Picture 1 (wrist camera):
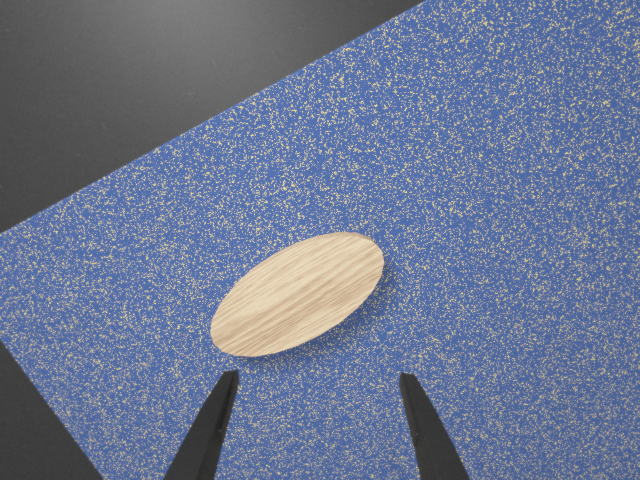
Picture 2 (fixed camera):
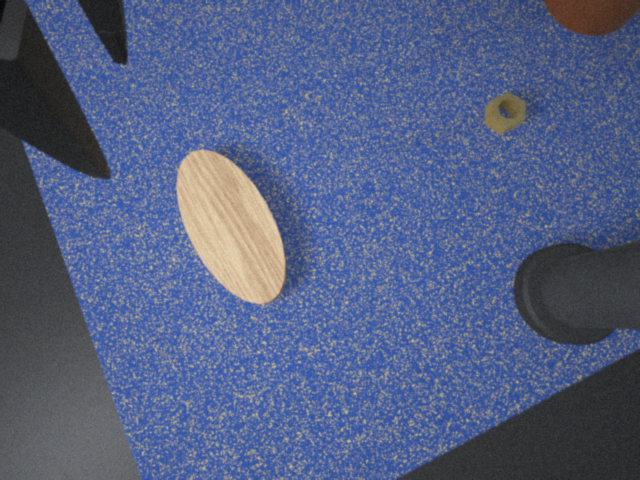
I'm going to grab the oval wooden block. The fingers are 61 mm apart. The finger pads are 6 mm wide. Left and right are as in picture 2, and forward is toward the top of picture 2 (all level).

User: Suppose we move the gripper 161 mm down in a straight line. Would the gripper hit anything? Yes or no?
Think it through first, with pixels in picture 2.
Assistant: Path of the gripper's tip: (112, 115) to (203, 203)
Height above the table: 171 mm to 10 mm
After 154 mm, a finger hits the oval wooden block at (207, 169).
Answer: Yes
